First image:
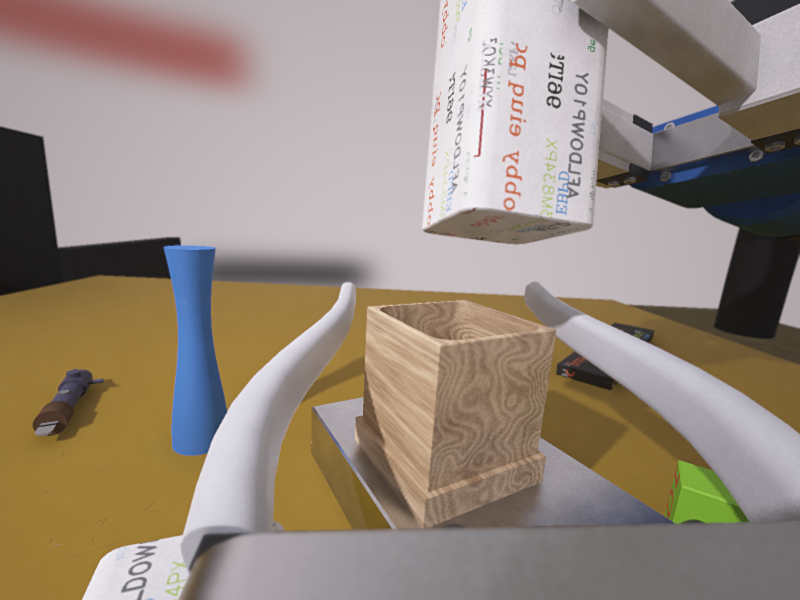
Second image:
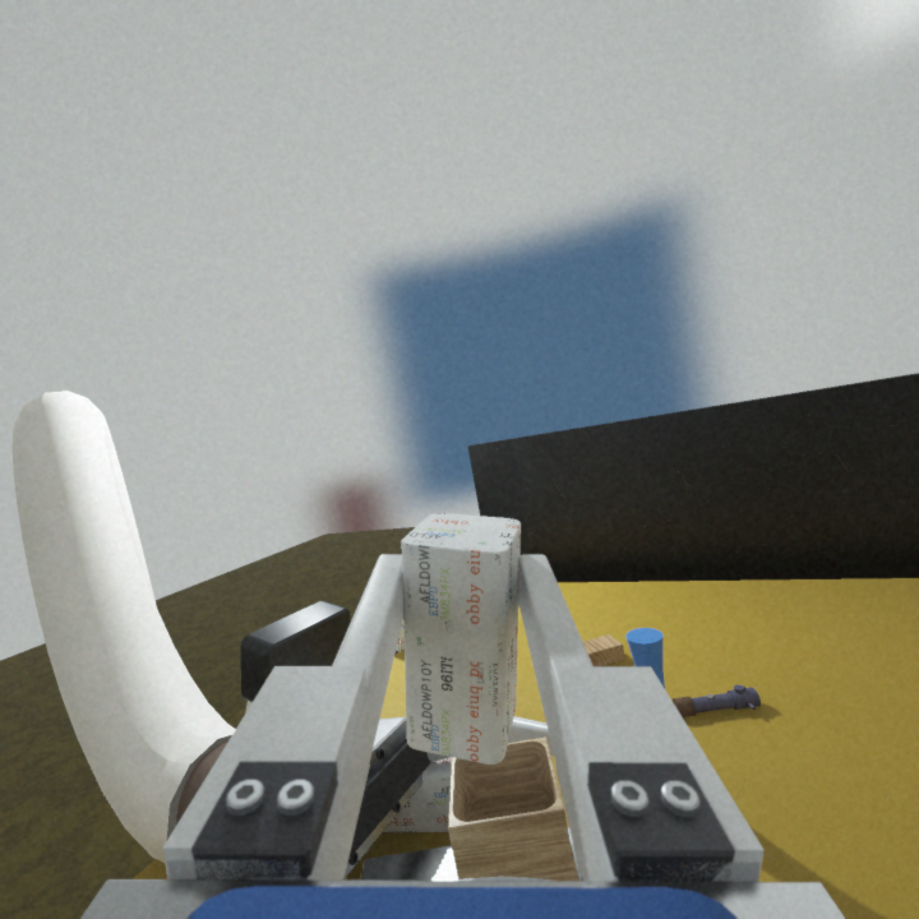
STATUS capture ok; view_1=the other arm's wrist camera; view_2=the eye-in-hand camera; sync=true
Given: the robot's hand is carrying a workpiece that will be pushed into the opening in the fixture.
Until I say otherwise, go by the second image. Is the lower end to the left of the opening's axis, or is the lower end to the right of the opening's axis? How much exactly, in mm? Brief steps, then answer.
Lower end at (464, 722), opening at (502, 777)
Gap along the axis ≈ 29.3 mm
Pushed straight in, it lands at (476, 789)
Its miss has a component of 27.1 px to the left
Scale that way ≈ 2.41 px/mm
Offset = 27.1 / 2.41 = 11.2 mm
Final answer: Left, 11.2 mm

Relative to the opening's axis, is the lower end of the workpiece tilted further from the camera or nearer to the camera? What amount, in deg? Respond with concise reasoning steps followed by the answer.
If it were straight, the workpiece would be seen about 59° from end-on
It's seen about 51° from end-on
Its top leans 59 - 51 = 8° nearer to the camera, so its lower end points further from the camera
Final answer: Further, 8°

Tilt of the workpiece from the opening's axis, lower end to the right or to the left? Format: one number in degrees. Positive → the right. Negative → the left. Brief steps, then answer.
Lower end at (464, 722)
50 mm back along its center line: (464, 609)
If it were straight, that would be at (441, 604)
The difference has a component of 21.2 px to the right
At about 2.55 px/mm, that's 21.2 / 2.55 = 8.3 mm
Its top leans asin(8.3 / 50) = 10° that way, so its lower end points to the left
Final answer: -10

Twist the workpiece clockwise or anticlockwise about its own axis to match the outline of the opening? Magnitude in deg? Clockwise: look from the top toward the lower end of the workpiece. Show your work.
Across its lower end, its midline runs from (420, 714) to (509, 730)
Matched to the opening, that would run from (418, 722) to (510, 722)
So it's rolled about 15° clockwise
Final answer: Anticlockwise, 15°

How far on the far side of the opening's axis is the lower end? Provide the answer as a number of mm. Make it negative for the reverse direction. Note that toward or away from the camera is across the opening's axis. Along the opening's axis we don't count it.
-3.4

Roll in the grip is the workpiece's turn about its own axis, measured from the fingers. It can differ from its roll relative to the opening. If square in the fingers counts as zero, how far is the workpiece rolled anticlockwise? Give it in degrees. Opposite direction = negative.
-15
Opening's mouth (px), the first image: (455, 317)
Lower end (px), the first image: (499, 230)
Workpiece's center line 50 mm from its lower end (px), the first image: (512, 63)
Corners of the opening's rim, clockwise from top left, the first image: (372, 307), (464, 300), (549, 328), (441, 342)
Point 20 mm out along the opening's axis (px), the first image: (461, 257)
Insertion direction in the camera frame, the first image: [-0.05, 0.97, 0.22]
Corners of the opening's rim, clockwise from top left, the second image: (454, 753), (543, 739), (559, 807), (451, 824)
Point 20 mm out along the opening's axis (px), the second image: (493, 732)
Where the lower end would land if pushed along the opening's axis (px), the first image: (488, 324)

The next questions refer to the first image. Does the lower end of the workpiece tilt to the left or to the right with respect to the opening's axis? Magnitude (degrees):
Right, 1°
